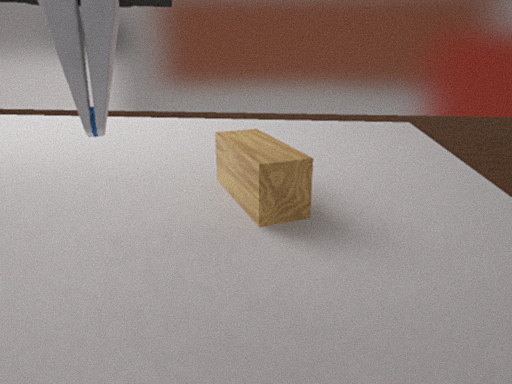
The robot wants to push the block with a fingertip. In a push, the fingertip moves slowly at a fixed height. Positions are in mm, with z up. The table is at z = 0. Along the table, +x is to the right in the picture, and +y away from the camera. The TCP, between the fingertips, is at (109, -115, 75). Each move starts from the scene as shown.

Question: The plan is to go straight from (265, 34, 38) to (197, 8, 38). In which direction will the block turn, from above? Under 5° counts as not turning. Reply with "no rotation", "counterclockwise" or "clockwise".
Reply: counterclockwise

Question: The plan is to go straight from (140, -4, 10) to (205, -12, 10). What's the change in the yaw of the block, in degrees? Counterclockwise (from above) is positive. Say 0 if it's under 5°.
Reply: -23

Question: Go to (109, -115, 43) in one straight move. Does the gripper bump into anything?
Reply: No.

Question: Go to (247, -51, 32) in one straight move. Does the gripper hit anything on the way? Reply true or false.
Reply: true

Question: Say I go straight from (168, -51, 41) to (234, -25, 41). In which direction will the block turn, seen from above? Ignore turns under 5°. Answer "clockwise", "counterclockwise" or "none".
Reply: clockwise

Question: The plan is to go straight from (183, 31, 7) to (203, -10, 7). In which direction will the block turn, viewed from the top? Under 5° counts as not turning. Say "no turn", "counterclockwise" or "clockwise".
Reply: no turn
